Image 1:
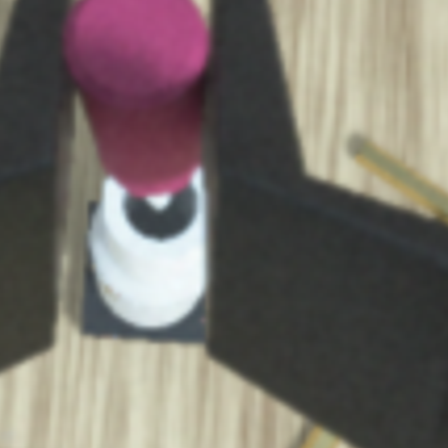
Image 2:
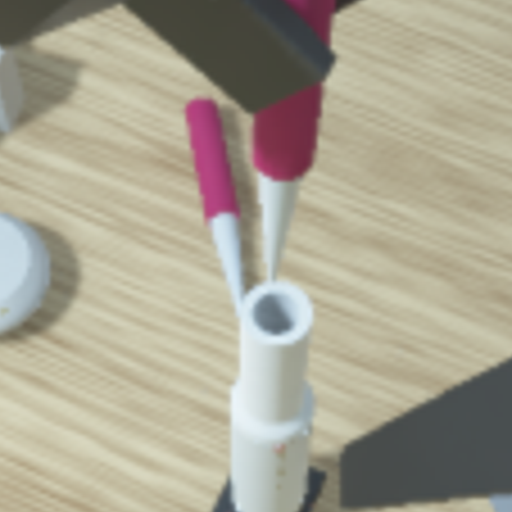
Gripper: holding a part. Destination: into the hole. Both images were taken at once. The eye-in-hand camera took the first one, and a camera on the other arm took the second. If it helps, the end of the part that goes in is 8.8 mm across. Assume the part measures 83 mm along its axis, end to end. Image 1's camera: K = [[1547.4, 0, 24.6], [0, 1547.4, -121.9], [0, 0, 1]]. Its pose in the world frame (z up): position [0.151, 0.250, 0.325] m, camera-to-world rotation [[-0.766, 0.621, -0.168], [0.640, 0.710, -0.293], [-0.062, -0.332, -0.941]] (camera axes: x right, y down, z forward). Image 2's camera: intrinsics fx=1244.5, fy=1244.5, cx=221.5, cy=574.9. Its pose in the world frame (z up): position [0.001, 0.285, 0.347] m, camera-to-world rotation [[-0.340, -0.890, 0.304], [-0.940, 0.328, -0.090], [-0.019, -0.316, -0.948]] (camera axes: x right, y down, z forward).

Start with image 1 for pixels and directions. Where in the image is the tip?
(159,200)

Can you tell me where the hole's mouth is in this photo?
(160,202)

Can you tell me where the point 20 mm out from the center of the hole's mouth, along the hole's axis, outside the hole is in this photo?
(163,180)

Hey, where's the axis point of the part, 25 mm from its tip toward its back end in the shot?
(154,166)

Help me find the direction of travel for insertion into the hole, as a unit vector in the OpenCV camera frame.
[0.06, 0.33, 0.94]

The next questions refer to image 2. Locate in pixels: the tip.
(271,279)

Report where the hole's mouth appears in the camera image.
(276,313)

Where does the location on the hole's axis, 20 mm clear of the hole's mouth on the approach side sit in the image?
(278,261)

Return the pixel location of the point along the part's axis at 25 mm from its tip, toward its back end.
(278,204)

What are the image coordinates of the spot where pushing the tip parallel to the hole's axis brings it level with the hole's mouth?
(270,309)

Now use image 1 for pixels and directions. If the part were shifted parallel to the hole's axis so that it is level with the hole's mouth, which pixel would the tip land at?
(157,212)

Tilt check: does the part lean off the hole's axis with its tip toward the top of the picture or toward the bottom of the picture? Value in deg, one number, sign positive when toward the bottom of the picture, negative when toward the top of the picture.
+1

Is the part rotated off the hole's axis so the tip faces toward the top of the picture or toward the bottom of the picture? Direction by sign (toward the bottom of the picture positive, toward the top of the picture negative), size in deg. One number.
+1

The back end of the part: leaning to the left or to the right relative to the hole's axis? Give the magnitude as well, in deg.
2 deg left

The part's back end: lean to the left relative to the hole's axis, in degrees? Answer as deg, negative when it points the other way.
+2

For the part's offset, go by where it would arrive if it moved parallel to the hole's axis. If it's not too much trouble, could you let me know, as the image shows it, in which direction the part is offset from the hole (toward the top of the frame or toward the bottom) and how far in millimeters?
Toward the bottom of the frame, 1.4 mm
